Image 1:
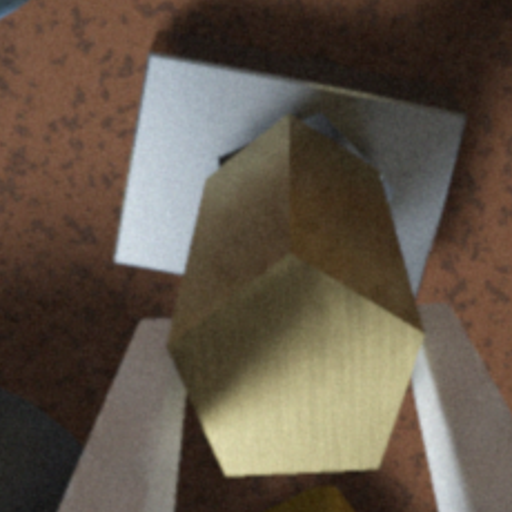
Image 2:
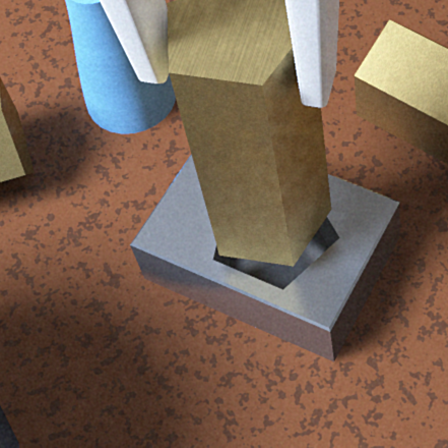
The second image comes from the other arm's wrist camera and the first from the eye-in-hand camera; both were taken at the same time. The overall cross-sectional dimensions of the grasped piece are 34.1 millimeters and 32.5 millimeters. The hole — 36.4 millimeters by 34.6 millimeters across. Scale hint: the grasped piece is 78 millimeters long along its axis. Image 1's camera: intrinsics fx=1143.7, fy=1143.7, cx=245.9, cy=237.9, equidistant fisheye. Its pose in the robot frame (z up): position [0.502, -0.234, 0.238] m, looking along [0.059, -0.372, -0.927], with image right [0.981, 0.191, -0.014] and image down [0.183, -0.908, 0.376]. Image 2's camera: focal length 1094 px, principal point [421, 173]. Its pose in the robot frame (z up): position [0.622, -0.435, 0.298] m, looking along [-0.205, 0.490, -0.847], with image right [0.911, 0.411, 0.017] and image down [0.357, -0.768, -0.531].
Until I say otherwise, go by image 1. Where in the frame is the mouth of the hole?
[301, 201]

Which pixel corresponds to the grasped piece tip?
[293, 201]

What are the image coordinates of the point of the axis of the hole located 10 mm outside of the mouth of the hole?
[302, 219]

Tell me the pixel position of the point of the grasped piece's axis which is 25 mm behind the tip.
[294, 244]

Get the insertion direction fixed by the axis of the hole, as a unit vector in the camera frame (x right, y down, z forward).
[0.01, -0.38, 0.93]

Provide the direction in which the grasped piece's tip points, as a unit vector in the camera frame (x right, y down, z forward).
[0.03, -0.33, 0.94]

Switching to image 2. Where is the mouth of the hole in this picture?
[274, 230]

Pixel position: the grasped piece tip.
[268, 217]

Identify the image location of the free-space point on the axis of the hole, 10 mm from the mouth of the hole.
[270, 213]

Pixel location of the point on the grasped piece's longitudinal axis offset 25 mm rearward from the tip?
[259, 166]

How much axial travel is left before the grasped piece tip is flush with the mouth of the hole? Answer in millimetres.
4.5 mm

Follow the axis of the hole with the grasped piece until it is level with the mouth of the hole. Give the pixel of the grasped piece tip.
[270, 224]

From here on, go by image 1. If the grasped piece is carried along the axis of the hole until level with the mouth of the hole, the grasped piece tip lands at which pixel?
[293, 193]

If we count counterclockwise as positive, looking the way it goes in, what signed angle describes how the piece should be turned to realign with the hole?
-15°

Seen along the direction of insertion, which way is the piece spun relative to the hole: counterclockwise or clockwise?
It's spun counterclockwise.

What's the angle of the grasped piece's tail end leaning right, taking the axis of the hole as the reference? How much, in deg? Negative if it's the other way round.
-1

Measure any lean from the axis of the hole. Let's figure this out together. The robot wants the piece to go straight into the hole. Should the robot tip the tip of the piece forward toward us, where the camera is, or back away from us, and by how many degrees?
Forward toward us, 3 degrees.

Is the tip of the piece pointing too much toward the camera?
No

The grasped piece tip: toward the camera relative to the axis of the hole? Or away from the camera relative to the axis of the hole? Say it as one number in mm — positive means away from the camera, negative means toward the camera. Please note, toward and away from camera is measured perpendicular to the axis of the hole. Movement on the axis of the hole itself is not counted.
-1.8
